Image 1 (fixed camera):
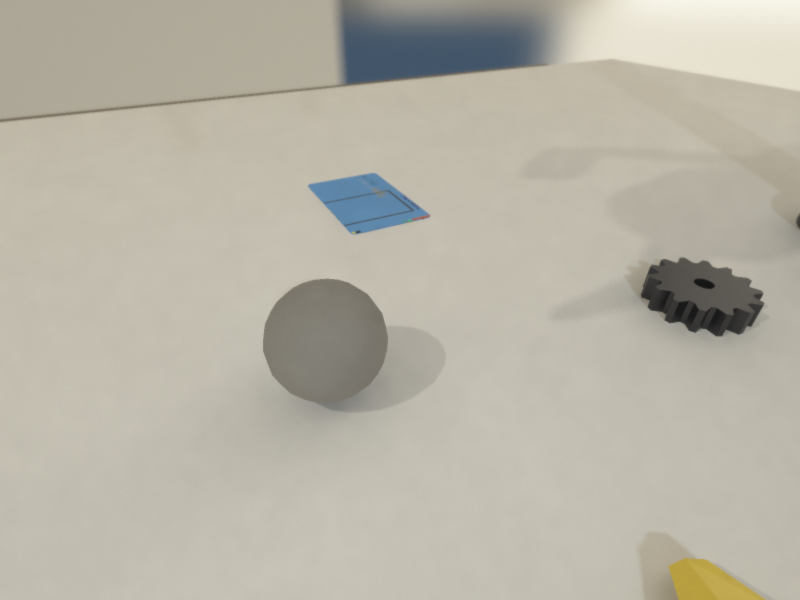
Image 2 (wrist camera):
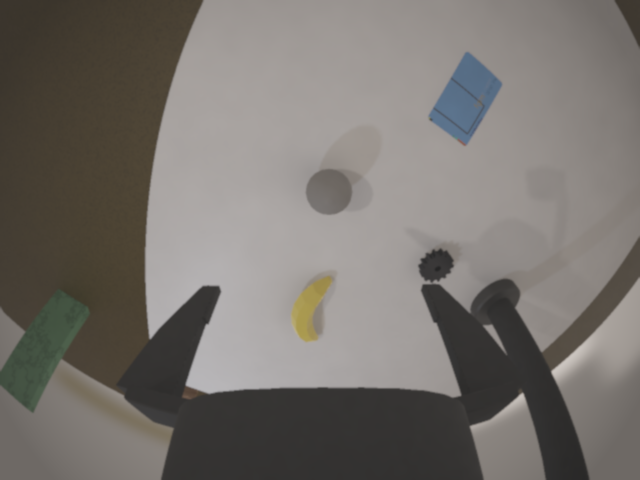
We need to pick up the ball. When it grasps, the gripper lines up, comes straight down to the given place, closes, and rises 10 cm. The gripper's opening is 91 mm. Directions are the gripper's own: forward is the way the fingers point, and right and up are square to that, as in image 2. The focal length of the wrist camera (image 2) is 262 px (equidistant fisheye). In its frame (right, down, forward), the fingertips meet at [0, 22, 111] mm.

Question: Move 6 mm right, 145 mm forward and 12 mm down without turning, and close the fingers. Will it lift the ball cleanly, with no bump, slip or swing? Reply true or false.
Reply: true

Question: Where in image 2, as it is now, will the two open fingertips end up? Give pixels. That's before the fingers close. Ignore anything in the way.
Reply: [278, 191] and [375, 191]

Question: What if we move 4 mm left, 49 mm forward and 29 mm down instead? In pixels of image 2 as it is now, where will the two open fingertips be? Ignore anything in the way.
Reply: [246, 270] and [383, 269]

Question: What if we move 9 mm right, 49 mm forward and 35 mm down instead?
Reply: [267, 277] and [401, 275]

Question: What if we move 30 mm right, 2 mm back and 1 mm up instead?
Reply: [285, 291] and [478, 284]

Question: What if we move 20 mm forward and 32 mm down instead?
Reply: [243, 305] and [398, 304]

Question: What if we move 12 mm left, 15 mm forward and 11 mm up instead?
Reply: [202, 250] and [393, 249]

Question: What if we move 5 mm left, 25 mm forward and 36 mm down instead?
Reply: [238, 304] and [387, 304]

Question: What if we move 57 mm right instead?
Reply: [347, 289] and [514, 279]
